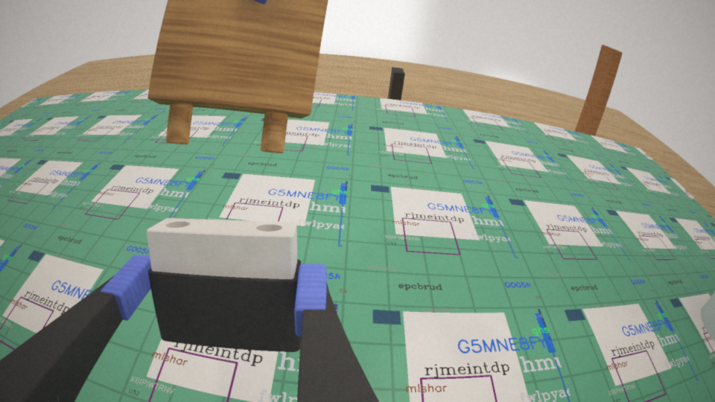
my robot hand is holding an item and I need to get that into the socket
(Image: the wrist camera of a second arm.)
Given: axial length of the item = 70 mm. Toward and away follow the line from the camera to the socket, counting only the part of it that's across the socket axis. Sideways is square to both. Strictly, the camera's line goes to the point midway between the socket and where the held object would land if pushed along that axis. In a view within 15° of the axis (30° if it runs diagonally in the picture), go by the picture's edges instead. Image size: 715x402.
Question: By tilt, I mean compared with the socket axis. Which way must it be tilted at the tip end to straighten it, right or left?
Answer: right
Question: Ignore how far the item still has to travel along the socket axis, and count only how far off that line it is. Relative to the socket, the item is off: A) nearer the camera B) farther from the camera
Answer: B
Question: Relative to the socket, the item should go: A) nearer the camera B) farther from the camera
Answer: A
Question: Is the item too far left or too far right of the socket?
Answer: right
